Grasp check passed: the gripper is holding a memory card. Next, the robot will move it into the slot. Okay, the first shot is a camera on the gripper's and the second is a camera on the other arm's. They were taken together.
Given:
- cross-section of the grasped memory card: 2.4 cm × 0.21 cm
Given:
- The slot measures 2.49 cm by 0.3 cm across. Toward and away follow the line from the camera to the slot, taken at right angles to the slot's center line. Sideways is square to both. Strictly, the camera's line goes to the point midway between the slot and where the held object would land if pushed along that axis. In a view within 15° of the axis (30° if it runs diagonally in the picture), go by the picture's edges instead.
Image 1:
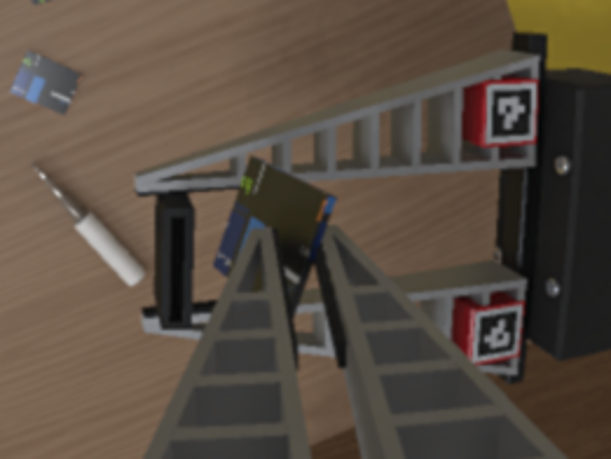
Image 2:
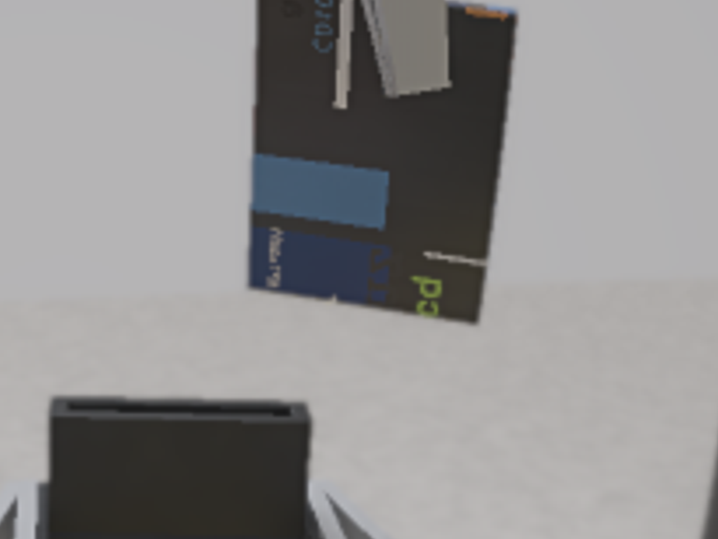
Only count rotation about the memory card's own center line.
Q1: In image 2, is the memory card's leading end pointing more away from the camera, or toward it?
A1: away
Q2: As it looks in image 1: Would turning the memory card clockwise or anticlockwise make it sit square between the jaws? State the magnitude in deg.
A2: 23° anticlockwise
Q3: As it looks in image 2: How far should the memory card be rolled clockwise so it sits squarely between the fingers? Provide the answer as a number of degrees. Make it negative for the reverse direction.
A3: -23
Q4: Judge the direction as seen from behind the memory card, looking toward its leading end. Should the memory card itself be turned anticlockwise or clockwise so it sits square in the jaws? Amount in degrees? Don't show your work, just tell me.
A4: 23° anticlockwise
